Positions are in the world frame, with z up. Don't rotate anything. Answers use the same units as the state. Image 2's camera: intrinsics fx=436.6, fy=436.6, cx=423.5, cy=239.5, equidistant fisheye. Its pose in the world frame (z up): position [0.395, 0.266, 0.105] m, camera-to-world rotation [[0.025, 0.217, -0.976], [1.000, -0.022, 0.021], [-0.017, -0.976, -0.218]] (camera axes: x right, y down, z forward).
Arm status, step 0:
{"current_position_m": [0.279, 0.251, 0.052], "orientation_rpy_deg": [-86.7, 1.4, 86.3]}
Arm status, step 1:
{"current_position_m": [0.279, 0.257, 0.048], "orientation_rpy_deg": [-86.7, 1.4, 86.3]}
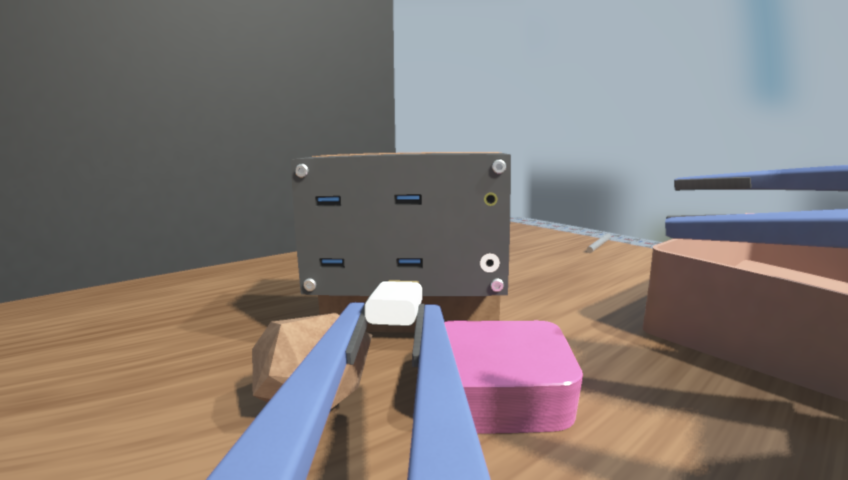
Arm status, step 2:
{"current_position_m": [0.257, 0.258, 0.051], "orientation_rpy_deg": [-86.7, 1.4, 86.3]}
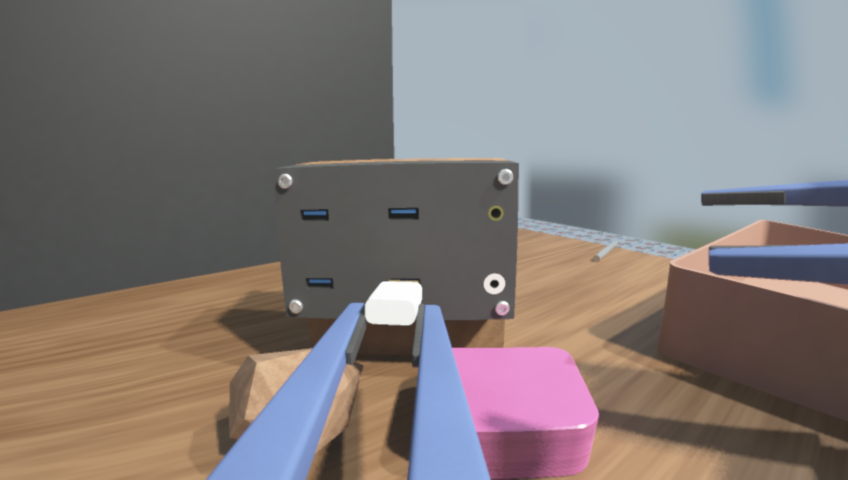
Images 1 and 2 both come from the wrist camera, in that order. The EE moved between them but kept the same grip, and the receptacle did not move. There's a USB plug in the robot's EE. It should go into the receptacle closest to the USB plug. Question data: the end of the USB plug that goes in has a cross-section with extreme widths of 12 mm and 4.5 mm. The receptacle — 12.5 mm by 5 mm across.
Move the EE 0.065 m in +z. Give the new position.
[0.257, 0.258, 0.116]
